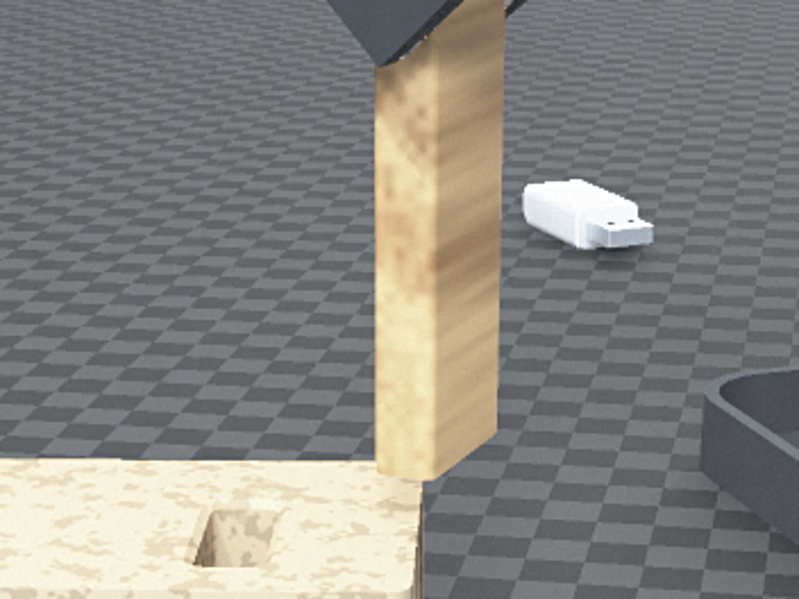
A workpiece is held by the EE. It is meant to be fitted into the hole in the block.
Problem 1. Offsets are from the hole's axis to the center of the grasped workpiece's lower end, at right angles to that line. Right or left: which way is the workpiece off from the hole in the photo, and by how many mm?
Right, 24.2 mm
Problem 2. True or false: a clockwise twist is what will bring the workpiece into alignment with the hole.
False
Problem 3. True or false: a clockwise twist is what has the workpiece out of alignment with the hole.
True
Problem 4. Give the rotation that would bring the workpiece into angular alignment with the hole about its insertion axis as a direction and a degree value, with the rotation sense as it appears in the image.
anticlockwise 22 deg
